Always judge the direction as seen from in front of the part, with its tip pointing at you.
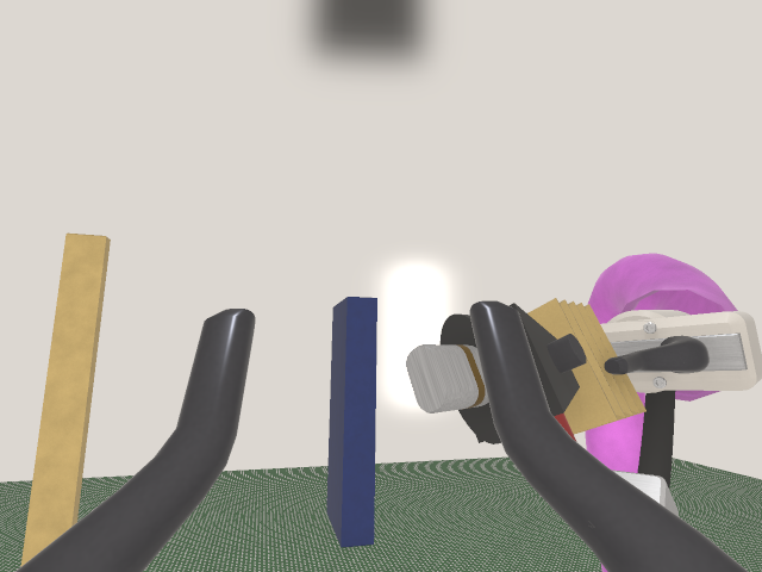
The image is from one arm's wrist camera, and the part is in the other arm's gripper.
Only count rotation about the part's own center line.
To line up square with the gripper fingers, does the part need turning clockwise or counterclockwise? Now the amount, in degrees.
Clockwise, 20°

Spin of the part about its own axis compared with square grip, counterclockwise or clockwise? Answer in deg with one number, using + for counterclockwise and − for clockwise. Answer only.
20
